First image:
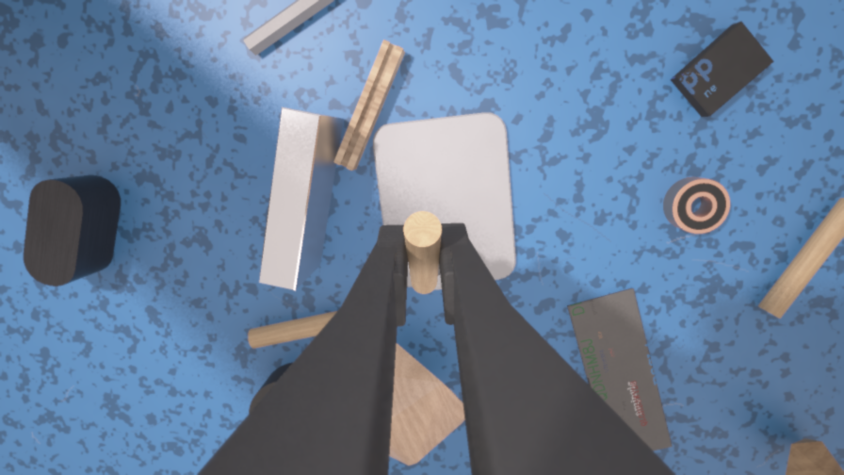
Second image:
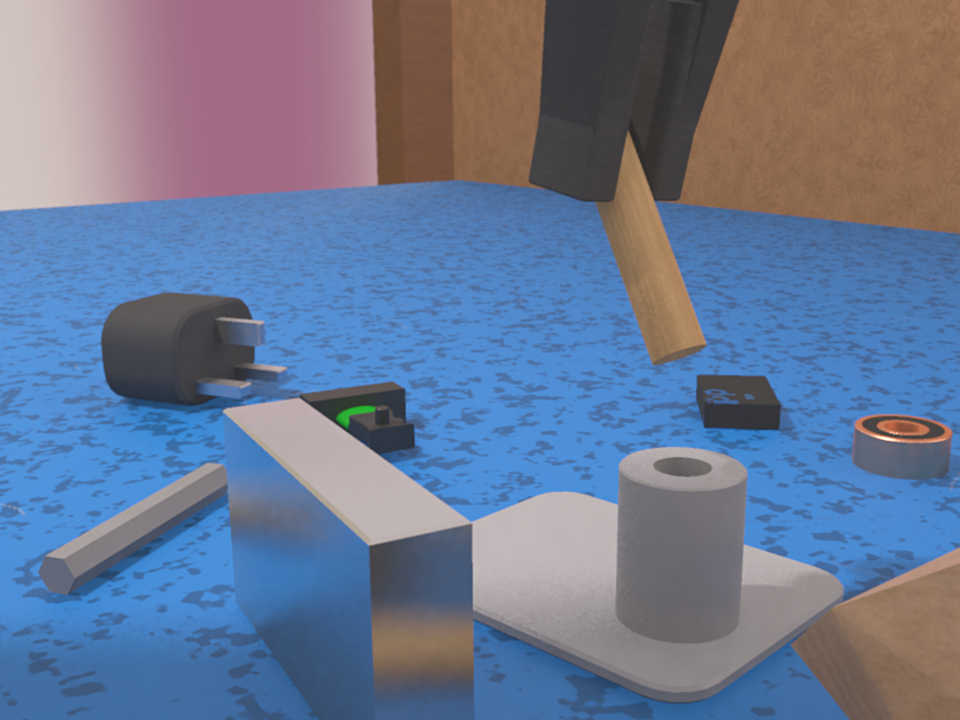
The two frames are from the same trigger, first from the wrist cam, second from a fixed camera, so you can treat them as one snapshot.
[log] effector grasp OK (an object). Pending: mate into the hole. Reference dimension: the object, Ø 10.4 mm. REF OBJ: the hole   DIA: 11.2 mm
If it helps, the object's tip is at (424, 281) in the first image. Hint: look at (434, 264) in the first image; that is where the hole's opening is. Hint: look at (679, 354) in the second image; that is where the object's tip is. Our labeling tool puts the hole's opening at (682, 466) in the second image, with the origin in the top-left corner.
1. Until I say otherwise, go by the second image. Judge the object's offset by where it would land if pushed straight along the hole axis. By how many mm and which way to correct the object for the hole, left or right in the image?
1.4 mm right
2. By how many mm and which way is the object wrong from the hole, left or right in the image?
1.4 mm left
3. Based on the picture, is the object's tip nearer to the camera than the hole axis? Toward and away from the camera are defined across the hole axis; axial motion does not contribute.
Yes
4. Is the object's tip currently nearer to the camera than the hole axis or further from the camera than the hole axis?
Nearer
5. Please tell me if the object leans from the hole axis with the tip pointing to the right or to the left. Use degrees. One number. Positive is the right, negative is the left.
21
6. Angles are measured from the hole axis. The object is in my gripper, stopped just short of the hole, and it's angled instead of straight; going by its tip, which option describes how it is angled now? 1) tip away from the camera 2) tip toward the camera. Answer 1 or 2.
2
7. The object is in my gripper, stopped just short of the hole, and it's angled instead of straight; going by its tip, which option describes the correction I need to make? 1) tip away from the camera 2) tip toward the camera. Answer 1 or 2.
1
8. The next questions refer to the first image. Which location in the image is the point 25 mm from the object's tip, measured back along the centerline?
(423, 264)
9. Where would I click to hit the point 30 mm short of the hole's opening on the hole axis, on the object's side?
(431, 284)
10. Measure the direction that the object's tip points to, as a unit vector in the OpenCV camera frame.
[0.01, 0.32, 0.95]
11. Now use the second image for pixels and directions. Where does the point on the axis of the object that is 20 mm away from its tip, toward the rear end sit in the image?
(643, 255)
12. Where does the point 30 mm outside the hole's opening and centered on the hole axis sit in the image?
(688, 312)
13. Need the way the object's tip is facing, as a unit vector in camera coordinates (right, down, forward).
[0.30, 0.93, -0.20]
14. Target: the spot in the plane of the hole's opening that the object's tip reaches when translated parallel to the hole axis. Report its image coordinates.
(675, 471)
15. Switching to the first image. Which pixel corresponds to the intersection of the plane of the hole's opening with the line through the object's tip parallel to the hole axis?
(426, 265)
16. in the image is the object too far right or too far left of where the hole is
too far left
